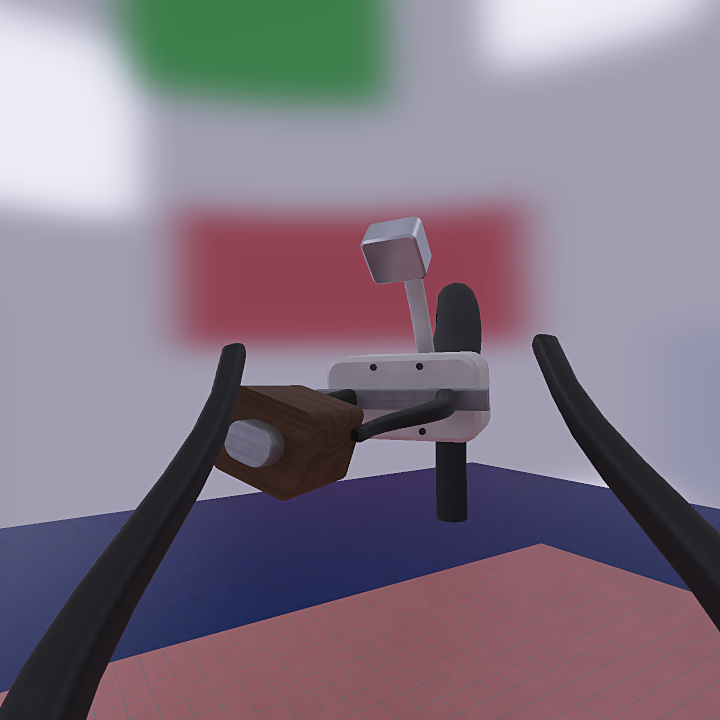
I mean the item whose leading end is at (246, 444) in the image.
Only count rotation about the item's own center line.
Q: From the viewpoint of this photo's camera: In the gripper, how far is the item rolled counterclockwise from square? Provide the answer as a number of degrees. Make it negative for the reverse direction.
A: -19
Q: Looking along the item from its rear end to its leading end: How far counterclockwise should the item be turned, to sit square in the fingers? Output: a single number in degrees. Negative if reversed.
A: -19
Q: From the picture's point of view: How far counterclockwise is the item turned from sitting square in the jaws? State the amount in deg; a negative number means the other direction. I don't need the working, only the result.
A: -19
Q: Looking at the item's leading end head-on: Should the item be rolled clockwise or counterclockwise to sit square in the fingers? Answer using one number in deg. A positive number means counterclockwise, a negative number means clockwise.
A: 19
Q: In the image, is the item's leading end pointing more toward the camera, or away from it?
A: Toward
